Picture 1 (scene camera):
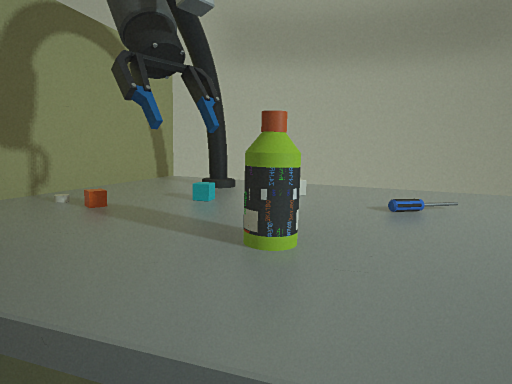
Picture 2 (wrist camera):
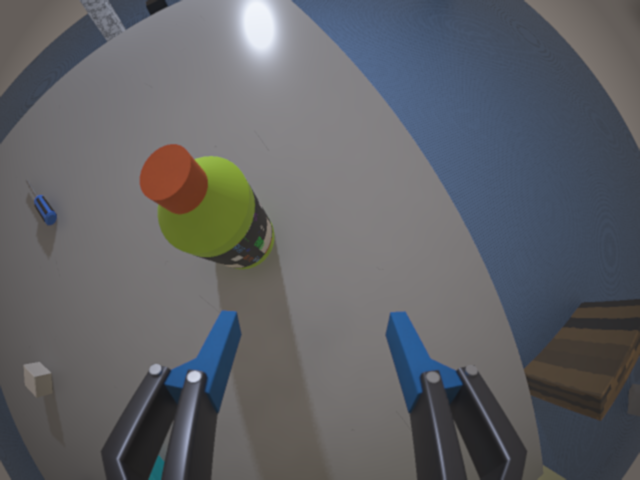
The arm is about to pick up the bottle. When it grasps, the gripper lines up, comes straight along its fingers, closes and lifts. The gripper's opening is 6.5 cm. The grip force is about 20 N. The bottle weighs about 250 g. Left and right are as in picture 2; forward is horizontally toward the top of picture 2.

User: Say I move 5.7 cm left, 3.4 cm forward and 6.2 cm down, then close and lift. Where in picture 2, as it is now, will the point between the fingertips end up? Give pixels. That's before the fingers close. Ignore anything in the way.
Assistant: [230, 262]

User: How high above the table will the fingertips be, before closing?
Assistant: 6.5 cm

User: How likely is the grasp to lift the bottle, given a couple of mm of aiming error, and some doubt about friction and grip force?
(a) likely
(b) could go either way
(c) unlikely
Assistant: c
